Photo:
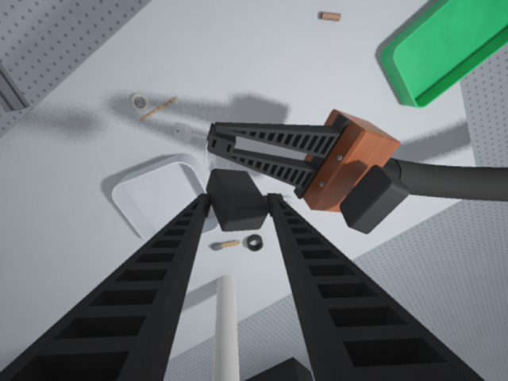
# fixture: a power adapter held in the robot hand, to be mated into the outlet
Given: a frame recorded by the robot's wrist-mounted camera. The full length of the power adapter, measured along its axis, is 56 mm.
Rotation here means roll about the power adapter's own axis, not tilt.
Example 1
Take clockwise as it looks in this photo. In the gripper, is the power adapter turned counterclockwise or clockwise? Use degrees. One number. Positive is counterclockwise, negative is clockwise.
-19.4
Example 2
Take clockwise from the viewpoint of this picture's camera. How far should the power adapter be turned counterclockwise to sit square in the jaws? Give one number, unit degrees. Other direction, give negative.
19.4
